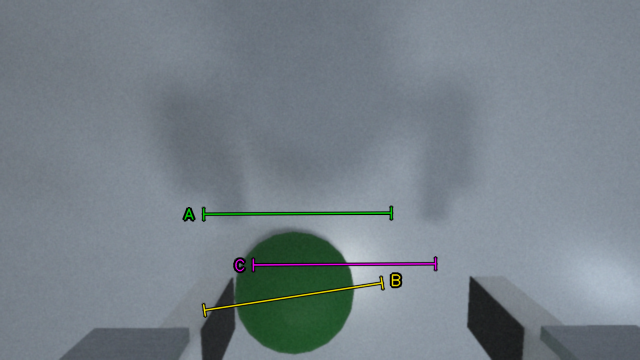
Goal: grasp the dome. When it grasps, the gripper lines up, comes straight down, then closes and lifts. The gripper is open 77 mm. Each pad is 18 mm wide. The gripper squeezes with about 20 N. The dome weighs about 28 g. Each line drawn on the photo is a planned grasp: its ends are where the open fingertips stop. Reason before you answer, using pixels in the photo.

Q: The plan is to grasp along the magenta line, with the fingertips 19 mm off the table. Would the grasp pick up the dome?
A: Open fingertips: [253, 264] and [435, 263]
Way in: a finger hits the dome at [252, 285].
Answer: No.
